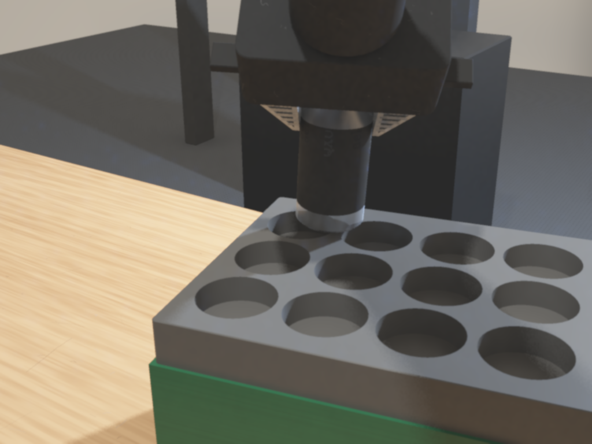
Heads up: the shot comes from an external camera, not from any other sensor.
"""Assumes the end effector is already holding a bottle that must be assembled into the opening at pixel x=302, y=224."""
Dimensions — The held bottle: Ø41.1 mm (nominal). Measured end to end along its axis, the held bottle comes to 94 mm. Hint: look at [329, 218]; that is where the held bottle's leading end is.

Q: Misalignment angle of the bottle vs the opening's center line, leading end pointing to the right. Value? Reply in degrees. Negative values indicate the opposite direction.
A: -3

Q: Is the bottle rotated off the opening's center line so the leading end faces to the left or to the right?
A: Left
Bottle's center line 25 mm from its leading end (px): [332, 180]

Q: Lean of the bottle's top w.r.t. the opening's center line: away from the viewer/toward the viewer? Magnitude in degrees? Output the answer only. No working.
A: 4° toward

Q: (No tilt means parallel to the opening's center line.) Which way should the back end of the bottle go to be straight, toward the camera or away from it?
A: Away from the camera, by 4°.
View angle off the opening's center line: 66°
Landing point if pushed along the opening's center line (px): [329, 224]
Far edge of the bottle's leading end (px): [328, 204]
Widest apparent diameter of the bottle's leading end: 61 px
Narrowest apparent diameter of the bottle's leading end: 28 px
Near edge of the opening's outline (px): [301, 239]

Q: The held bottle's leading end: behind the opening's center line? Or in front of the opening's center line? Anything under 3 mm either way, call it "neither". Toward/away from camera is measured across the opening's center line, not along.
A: neither
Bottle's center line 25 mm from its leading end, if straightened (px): [329, 179]
